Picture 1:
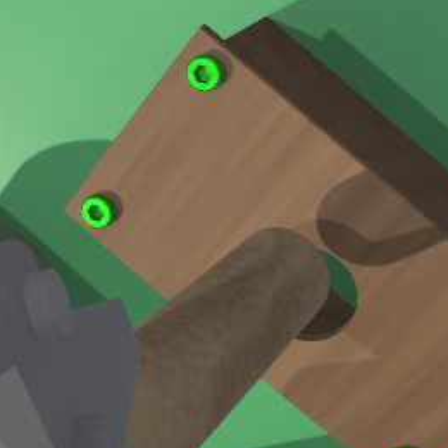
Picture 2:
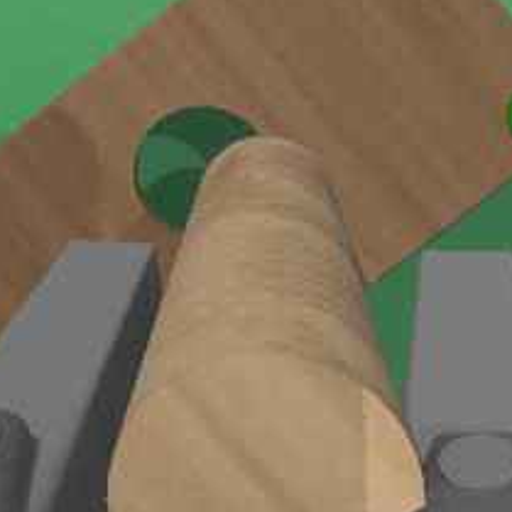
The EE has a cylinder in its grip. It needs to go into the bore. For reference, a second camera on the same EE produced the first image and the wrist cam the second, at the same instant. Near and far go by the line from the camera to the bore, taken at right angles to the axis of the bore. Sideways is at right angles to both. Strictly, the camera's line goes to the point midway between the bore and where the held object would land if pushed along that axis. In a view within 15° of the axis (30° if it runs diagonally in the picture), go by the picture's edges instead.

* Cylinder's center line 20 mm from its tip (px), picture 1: [231, 324]
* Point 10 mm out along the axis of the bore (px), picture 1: [294, 319]
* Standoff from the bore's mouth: 12 mm
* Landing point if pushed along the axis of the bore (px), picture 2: [271, 177]
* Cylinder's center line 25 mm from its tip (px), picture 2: [265, 244]
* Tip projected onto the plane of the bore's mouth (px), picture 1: [296, 249]

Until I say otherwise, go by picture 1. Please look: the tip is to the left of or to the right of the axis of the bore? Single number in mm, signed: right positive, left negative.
-5

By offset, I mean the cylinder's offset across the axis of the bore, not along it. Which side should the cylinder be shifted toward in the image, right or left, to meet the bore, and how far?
Right, 5 mm

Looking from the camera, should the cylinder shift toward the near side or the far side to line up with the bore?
Far side

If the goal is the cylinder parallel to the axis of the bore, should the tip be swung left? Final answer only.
Yes
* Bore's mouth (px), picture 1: [306, 295]
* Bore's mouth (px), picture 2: [203, 175]
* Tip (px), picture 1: [281, 275]
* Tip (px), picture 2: [266, 203]
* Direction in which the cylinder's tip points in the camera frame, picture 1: [0.39, -0.24, 0.89]

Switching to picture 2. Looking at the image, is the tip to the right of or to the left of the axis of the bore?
Right

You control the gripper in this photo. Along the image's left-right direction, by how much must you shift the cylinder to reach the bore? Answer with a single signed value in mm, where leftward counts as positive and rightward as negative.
+8 mm
